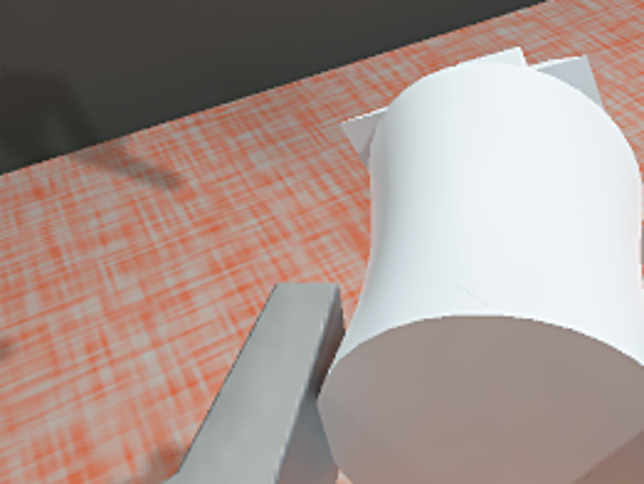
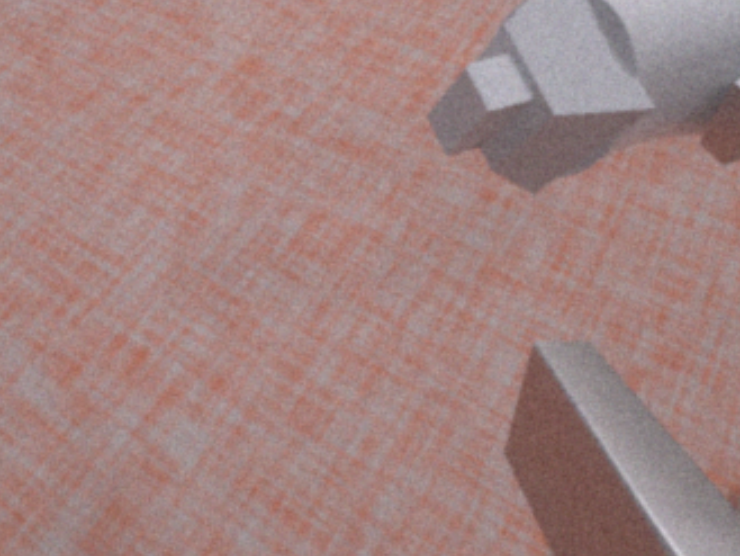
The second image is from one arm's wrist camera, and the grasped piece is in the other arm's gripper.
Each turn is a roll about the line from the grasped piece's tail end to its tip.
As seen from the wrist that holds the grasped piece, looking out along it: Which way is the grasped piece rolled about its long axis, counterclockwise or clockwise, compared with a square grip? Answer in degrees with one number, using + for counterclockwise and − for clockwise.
18.5
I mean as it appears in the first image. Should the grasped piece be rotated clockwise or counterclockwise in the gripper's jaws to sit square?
Clockwise
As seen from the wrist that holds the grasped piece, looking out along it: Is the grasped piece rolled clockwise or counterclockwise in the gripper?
Counterclockwise
